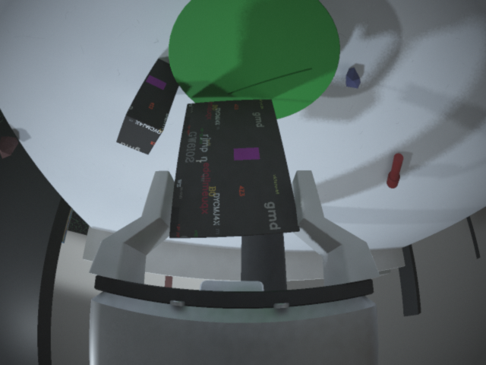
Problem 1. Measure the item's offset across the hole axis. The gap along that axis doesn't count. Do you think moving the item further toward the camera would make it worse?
No

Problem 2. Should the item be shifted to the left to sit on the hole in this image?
No

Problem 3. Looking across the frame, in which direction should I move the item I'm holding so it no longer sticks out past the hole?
To the right.

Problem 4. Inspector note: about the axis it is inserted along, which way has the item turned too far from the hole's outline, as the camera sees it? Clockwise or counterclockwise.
clockwise

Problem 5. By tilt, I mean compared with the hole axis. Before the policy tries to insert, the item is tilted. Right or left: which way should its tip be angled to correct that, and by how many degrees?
Right, 3 degrees
